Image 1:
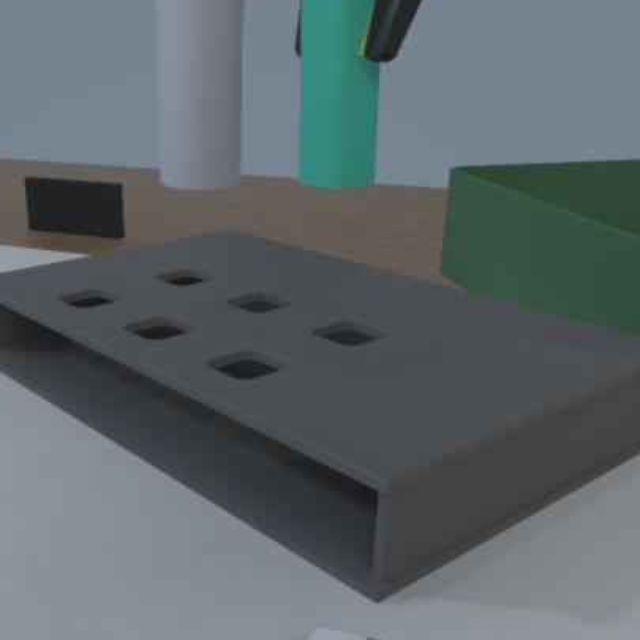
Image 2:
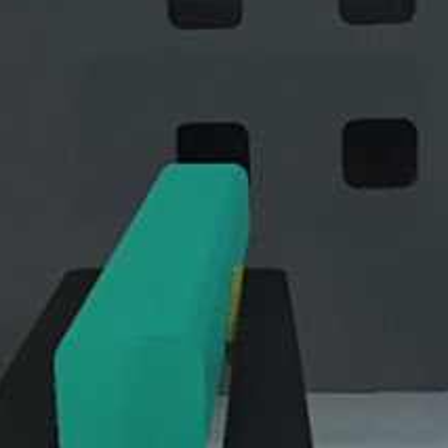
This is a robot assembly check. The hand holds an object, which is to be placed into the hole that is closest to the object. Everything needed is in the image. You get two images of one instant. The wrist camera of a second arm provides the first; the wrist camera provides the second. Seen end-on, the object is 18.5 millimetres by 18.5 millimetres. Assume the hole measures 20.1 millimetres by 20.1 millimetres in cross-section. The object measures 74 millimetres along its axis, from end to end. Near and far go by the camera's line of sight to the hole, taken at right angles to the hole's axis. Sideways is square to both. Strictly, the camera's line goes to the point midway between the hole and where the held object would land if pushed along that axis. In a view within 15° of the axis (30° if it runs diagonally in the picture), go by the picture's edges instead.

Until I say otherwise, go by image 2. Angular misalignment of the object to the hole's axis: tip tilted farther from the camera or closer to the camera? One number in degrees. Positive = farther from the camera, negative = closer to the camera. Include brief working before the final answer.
Tip at (204, 205)
50 mm back along its center line: (163, 316)
If it were straight, that would be at (155, 316)
The difference has a component of 3.6 px closer to the camera
At about 6.07 px/mm, that's 3.6 / 6.07 = 0.6 mm
Its rear end leans asin(0.6 / 50) = 1° that way, so its tip points farther from the camera
=> 1
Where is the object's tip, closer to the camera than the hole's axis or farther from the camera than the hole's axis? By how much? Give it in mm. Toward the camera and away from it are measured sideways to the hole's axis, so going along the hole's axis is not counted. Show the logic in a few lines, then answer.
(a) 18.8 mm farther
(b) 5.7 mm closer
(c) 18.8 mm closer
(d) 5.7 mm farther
Image 2: tip at (204, 205), hole at (212, 159)
Image 1: tip at (336, 182), hole at (349, 332)
Let g be the gap along the axis, d the offset away from image 2's camera, and s the offset to the right in image 2
s ≈ 3.0 mm
In image 2 it looks 9.4 mm out along the axis: 0.31 g + 0.95 d - 0.02 s = 9.4
In image 1 it looks 45.9 mm out along the axis: 0.95 g + 0.11 d + 0.3 s = 45.9
Solving: g = 48.0 mm, d = -5.7 mm
=> b
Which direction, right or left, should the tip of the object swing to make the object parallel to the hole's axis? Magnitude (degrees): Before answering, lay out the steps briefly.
Tip at (204, 205)
50 mm back along its center line: (163, 316)
If it were straight, that would be at (155, 316)
The difference has a component of 7.0 px right
At about 6.57 px/mm, that's 7.0 / 6.57 = 1.1 mm
Its rear end leans asin(1.1 / 50) = 1° that way, so its tip points left
=> 1° right
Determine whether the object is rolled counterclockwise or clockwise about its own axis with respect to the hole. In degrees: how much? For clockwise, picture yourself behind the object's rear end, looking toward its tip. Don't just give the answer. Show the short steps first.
Across its tip, its midline runs from (160, 205) to (248, 205)
Matched to the hole, that would run from (160, 207) to (248, 204)
So it's rolled about 2° clockwise
=> 2° clockwise
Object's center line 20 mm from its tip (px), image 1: (338, 113)
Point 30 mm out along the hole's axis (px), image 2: (194, 196)
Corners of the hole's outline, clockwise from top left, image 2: (172, 124), (248, 122), (251, 194), (177, 196)
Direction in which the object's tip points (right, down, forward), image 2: [0.00, -0.18, 0.98]
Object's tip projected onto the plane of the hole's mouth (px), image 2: (231, 144)
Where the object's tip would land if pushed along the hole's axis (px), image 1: (329, 331)
